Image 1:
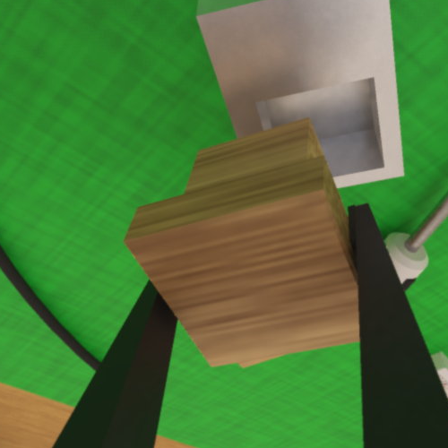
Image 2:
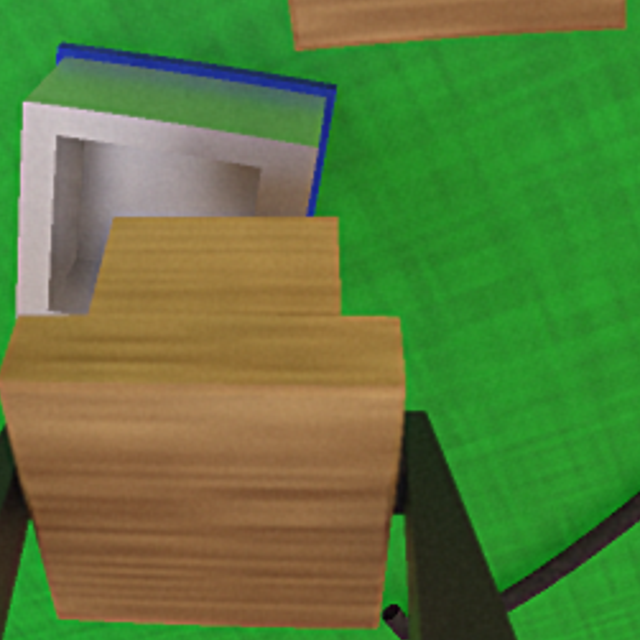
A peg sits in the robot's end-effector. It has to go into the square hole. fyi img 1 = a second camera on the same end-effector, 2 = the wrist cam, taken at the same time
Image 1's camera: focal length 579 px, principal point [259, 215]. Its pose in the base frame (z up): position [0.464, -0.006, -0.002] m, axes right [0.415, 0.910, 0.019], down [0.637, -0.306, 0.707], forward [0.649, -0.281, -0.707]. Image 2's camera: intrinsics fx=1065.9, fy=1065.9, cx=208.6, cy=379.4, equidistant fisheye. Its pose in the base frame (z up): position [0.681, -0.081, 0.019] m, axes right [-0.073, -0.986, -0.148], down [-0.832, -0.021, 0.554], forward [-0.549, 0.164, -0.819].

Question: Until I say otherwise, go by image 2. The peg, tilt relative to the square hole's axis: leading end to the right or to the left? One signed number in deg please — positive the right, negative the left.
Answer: -6
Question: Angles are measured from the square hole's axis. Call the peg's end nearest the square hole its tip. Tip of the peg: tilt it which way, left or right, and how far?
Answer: 6° to the right
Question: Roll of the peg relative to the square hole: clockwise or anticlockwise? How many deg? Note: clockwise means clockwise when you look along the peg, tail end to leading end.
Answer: anticlockwise, 9 deg
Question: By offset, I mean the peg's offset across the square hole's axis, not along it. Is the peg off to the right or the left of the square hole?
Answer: It's off to the right.
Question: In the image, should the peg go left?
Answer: Yes
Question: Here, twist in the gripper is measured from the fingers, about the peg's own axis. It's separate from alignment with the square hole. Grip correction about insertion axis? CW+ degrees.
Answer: -2°
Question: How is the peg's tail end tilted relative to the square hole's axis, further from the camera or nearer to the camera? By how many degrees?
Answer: further, 6 deg
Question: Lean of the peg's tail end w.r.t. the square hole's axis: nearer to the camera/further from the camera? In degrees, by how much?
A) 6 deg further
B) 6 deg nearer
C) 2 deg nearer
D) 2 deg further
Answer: A
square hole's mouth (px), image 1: [323, 136]
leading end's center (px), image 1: [273, 181]
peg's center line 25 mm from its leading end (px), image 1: [267, 228]
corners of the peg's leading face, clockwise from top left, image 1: [198, 150], [309, 116], [345, 210], [243, 235]
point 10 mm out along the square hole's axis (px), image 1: [326, 154]
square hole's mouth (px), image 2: [148, 242]
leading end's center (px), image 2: [228, 304]
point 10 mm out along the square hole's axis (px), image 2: [137, 265]
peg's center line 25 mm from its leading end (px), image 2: [219, 398]
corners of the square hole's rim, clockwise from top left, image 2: [56, 134], [261, 167], [234, 343], [47, 310]
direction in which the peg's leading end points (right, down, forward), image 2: [0.07, -0.67, 0.74]
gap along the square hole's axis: 18 mm
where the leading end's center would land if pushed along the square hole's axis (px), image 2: [241, 258]
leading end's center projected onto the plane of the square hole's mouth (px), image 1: [271, 147]
